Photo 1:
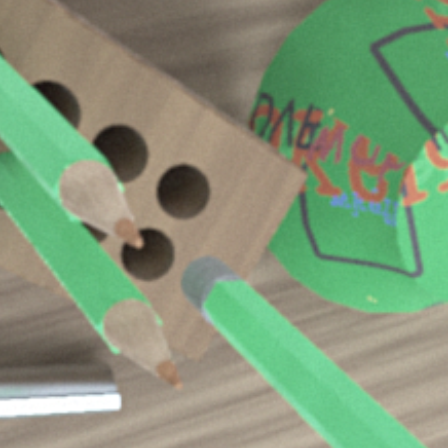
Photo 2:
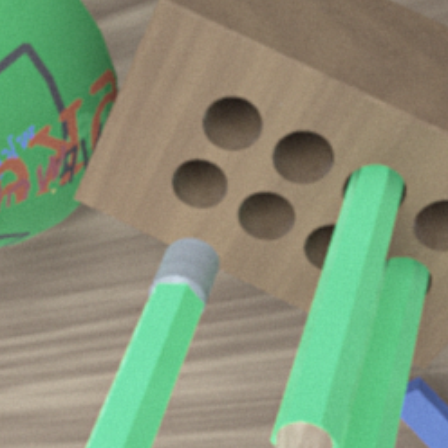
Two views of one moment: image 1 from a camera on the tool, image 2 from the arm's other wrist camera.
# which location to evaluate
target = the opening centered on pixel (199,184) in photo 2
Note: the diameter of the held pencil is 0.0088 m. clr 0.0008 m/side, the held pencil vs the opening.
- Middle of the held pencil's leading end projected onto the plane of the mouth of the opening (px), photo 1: (145, 219)

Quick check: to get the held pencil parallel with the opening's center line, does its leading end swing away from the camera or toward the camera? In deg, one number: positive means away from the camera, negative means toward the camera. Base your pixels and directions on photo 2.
1

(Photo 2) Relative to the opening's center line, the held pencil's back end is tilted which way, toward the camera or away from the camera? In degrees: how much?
1° away
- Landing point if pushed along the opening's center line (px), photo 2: (237, 158)
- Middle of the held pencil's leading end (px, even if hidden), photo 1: (204, 280)
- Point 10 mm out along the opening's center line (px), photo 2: (185, 214)

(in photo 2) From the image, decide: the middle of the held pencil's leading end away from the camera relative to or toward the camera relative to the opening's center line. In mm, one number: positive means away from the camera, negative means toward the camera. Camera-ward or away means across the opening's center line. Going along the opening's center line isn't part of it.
-7.6

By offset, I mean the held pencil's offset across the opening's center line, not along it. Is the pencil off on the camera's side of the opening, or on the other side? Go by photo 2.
the camera's side
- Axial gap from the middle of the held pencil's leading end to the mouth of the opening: 30.8 mm
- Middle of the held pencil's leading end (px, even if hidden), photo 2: (193, 257)

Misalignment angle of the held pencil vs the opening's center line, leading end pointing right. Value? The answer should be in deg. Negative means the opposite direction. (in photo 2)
-1

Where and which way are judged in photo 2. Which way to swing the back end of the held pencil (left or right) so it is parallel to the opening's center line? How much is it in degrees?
1° left
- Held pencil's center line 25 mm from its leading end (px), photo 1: (260, 334)
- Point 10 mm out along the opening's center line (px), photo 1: (202, 209)
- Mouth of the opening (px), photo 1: (183, 192)
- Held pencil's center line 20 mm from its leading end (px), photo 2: (161, 338)

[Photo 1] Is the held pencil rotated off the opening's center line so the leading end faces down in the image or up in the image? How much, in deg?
2° down

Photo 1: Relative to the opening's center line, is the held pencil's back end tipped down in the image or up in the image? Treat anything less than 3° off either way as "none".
none
